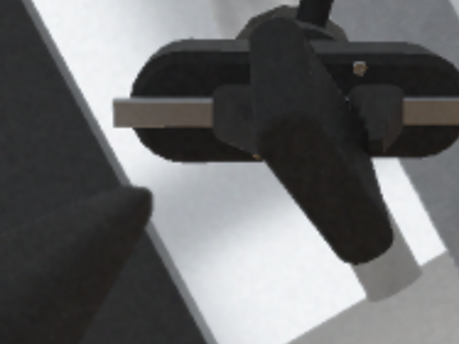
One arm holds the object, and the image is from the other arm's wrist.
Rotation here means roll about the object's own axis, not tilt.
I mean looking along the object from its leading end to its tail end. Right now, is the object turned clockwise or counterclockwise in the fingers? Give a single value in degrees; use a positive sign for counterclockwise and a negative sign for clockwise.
+32
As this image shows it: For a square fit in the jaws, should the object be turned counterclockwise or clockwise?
clockwise
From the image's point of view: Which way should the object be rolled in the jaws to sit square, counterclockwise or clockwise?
clockwise
